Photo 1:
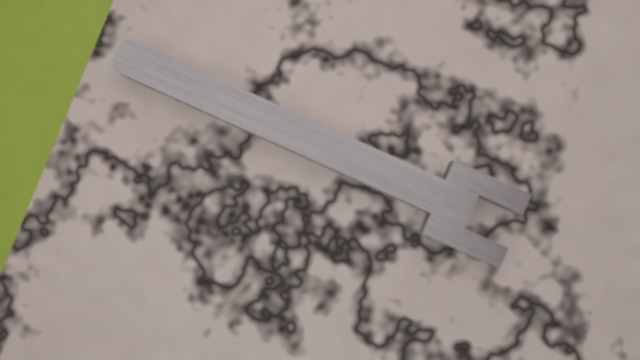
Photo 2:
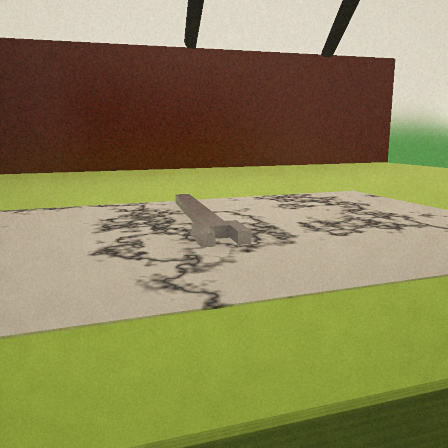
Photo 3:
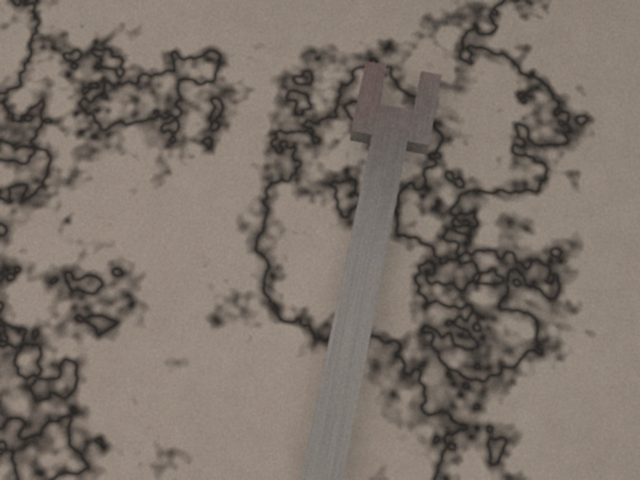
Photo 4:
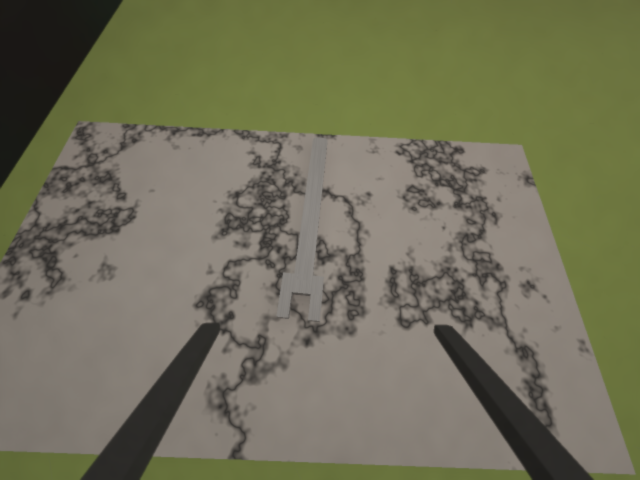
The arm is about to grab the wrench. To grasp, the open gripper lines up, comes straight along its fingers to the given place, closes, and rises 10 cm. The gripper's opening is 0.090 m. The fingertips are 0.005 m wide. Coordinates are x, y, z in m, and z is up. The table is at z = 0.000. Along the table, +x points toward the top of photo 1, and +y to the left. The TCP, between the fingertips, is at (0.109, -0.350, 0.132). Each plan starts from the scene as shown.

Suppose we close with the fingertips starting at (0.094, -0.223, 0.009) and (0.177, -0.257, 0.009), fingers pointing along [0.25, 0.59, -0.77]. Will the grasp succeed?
Yes

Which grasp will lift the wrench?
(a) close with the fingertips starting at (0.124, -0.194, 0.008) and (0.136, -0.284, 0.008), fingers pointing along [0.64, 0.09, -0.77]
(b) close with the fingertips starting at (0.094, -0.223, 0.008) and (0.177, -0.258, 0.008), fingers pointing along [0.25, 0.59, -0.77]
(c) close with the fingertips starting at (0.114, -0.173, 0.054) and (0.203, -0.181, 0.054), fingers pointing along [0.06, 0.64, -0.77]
(b)

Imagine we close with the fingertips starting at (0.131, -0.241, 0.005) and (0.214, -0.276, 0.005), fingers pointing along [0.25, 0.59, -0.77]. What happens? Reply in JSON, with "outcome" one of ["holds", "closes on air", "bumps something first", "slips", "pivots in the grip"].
{"outcome": "bumps something first"}

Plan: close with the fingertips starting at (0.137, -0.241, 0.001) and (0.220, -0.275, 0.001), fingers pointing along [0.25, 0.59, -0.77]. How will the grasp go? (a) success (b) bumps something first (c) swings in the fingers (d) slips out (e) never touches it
b

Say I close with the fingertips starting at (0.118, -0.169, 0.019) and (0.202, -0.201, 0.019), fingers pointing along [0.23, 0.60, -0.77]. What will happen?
The fingers miss it, and close on air.

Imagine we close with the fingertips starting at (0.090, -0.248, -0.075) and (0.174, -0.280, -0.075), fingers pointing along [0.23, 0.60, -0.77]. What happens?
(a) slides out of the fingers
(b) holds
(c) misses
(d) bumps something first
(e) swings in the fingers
d

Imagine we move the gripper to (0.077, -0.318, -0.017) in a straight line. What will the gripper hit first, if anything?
The table

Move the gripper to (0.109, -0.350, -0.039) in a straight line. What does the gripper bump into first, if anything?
The table

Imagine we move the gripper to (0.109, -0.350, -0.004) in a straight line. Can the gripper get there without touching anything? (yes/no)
no
